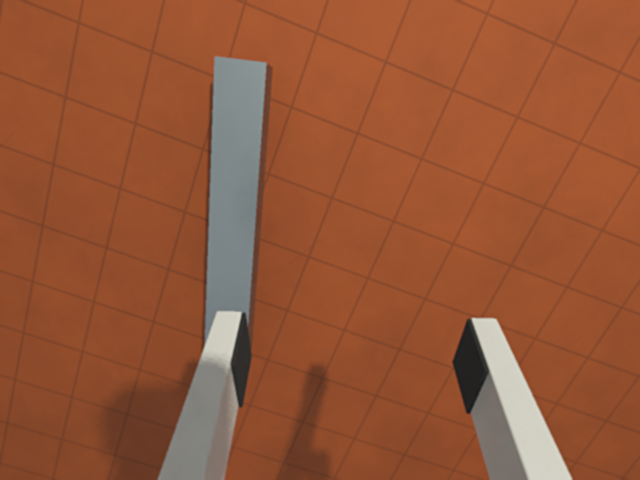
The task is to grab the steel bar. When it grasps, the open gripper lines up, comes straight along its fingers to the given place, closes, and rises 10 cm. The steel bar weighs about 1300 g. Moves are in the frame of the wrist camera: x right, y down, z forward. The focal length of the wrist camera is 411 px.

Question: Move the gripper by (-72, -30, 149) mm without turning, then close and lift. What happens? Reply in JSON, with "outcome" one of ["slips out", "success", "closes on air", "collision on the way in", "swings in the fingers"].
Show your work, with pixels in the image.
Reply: Open fingertips: (179, 236) and (273, 238)
Their height above the table: 14 mm
Way in: clear.
The fingers overlap it by 19 mm from their tips.
Width at the pads: 30 mm
Once gripped, the pads press on it about 5° from head-on.
Weight: about 1300 g
Center of mass: (235, 237)
The pads can hold that.
Answer: {"outcome": "success"}

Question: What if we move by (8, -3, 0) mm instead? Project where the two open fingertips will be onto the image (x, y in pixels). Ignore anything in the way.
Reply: (276, 323) and (486, 329)

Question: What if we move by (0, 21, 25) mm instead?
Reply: (261, 376) and (434, 381)

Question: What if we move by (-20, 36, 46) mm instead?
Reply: (220, 397) and (372, 401)
